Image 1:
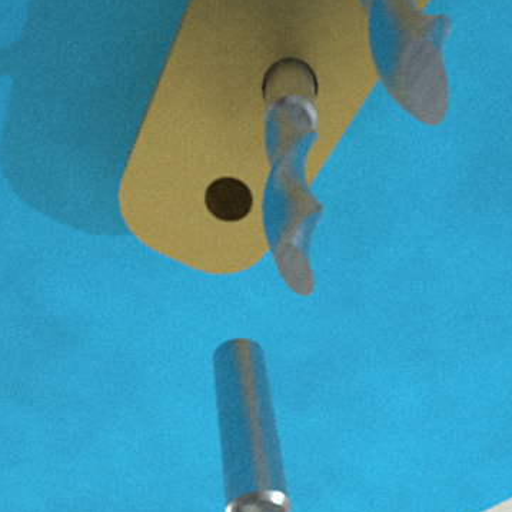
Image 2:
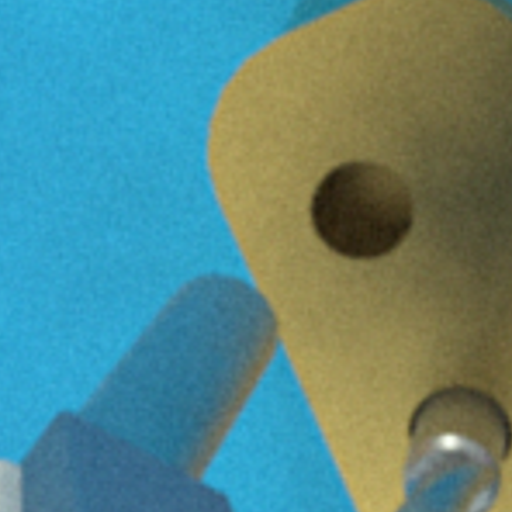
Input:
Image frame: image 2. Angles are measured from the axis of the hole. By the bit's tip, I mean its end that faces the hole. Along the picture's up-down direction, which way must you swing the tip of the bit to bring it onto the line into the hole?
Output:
Downward
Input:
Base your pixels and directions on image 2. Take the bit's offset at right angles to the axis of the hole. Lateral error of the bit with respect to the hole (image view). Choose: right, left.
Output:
Left
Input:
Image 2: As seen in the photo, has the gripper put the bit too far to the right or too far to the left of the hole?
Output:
It has put it too far to the left.
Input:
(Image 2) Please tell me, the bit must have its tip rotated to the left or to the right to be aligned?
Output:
To the left.
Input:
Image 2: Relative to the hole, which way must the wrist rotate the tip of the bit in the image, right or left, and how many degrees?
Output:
Left, 3 degrees
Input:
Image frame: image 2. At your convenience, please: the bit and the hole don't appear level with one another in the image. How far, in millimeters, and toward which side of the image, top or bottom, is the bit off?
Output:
Toward the bottom, 1.1 mm
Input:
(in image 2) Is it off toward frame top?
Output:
No
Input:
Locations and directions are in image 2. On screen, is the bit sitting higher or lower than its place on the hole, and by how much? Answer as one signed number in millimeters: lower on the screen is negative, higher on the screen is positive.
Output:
-1.1 mm
